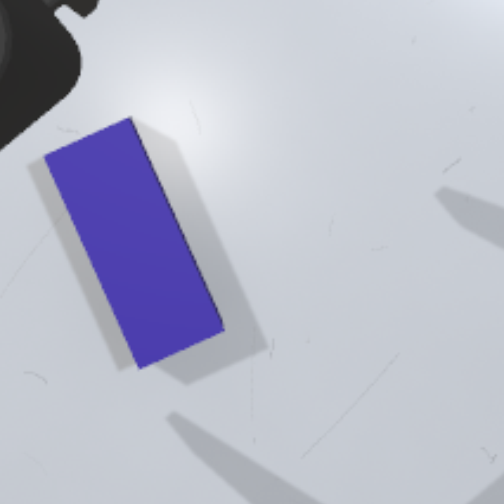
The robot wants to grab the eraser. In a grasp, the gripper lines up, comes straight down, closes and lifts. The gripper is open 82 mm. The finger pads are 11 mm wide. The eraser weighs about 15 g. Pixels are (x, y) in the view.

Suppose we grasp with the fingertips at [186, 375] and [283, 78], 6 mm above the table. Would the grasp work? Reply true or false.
false
